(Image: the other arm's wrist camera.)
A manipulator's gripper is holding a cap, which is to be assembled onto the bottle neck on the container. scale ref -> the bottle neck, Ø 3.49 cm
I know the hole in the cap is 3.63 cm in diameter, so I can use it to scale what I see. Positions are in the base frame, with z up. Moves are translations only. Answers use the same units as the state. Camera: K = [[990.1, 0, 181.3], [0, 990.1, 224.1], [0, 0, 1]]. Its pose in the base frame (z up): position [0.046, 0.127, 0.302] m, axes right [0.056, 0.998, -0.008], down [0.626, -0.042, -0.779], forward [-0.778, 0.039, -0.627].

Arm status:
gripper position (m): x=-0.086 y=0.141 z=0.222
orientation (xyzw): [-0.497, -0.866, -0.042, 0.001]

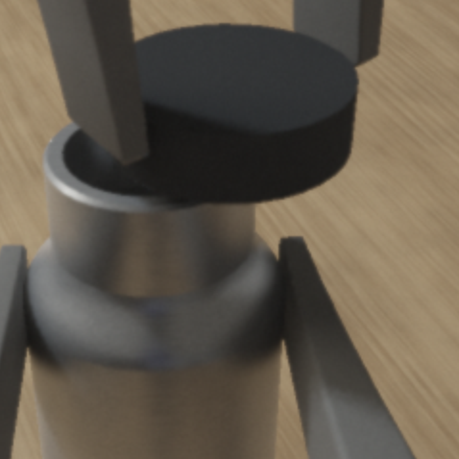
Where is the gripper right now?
x=-0.086 y=0.141 z=0.222

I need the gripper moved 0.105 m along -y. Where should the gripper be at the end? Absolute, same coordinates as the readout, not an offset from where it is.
x=-0.086 y=0.036 z=0.222
